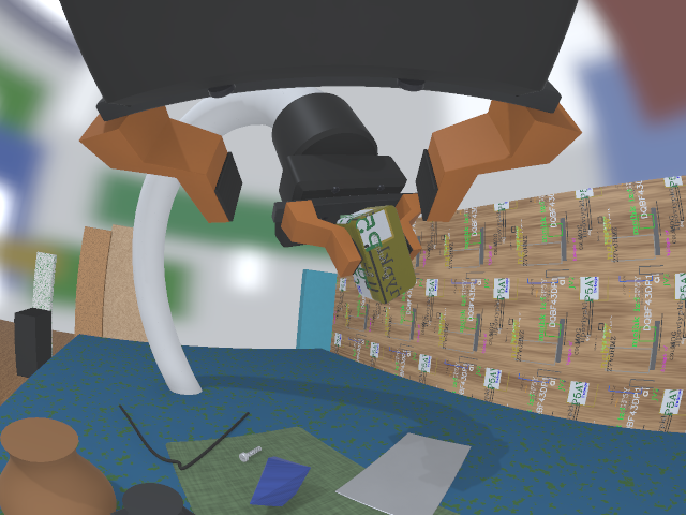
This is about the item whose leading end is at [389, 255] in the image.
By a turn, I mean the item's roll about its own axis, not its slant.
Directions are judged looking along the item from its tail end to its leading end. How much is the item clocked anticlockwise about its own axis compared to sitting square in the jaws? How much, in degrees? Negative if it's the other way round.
-15

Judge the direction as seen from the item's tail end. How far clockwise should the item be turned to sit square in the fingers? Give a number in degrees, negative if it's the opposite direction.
-15

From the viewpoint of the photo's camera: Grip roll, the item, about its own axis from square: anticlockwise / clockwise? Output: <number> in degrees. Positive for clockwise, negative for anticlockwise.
-15

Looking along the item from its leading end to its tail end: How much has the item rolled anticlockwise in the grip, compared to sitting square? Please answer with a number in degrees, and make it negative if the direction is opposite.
15
